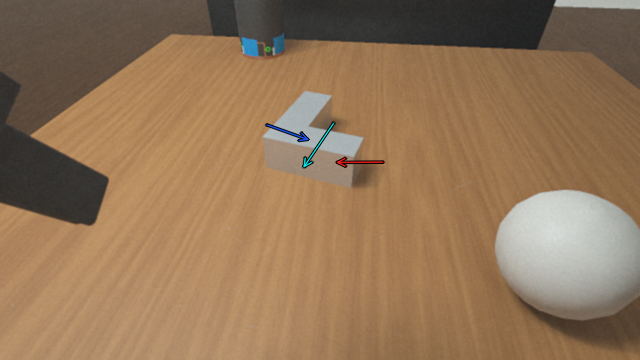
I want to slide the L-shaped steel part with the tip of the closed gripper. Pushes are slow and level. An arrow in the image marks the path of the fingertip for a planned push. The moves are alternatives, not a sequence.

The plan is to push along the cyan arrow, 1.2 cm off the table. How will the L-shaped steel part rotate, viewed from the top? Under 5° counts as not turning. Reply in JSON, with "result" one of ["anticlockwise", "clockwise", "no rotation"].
{"result": "clockwise"}

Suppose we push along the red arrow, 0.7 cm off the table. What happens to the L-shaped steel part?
It slides, and turns clockwise by about 15° (seen from above).

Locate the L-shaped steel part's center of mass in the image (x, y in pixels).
(310, 138)
